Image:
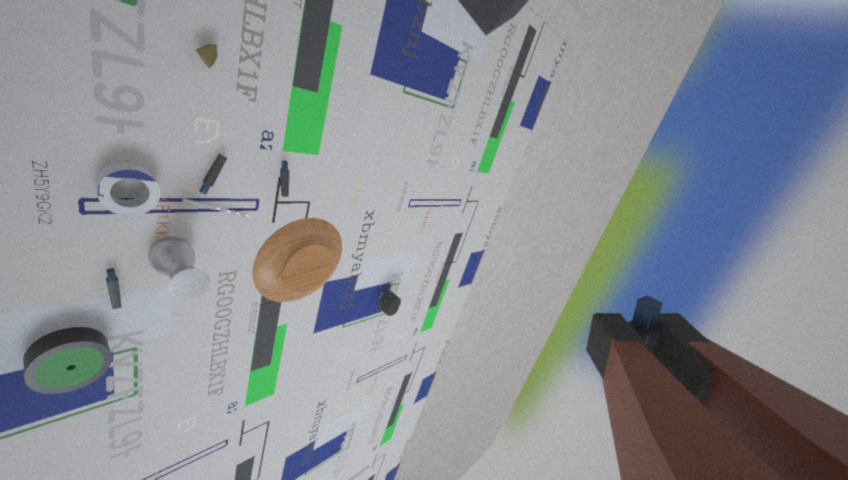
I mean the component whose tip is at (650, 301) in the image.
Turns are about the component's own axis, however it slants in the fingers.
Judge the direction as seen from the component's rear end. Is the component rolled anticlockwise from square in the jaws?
no
